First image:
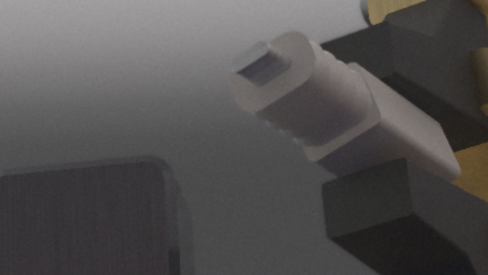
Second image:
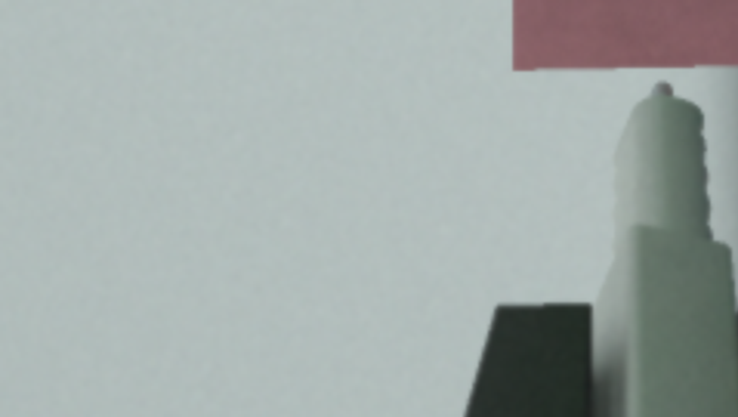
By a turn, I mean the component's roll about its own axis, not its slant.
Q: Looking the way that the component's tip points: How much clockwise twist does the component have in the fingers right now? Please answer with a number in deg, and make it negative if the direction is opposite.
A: 17
